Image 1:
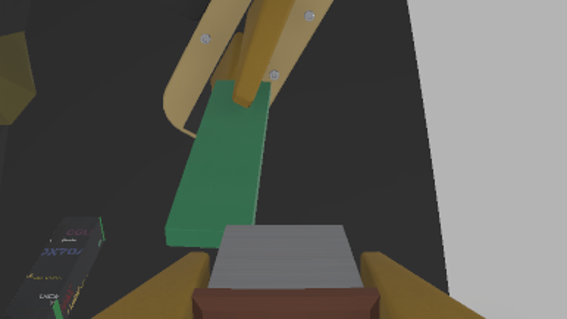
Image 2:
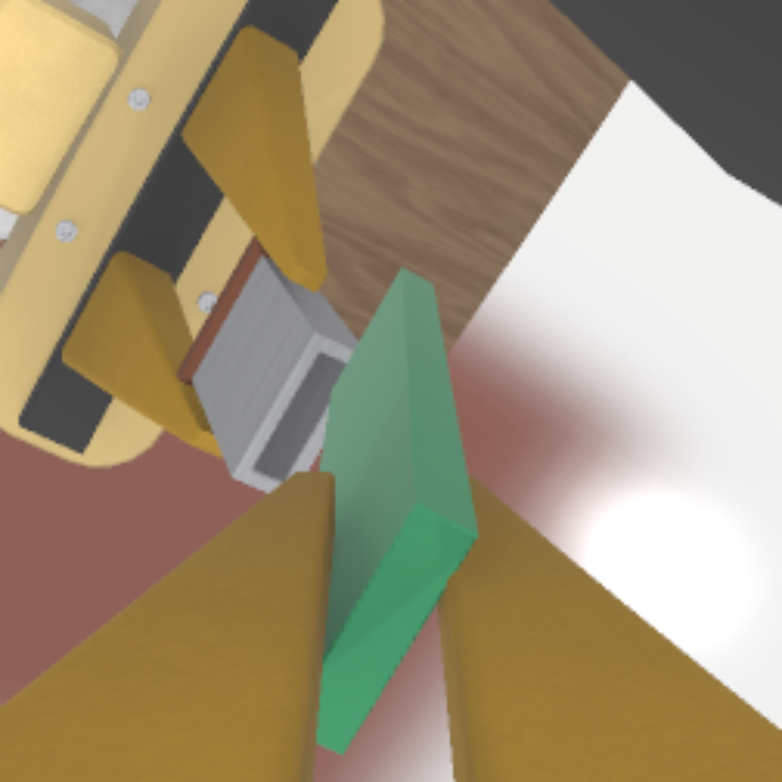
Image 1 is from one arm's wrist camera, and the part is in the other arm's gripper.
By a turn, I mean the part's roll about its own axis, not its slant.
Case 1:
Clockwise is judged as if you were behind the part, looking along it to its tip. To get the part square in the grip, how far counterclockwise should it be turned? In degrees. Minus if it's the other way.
28
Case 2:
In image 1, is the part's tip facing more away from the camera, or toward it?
Toward
